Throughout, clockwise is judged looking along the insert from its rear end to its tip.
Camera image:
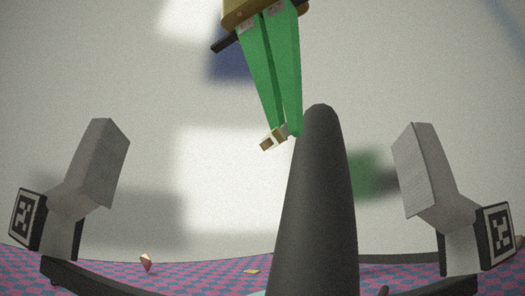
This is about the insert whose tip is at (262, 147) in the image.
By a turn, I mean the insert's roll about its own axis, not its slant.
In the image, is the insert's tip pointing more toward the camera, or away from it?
toward
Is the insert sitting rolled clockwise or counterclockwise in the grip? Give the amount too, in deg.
12° clockwise
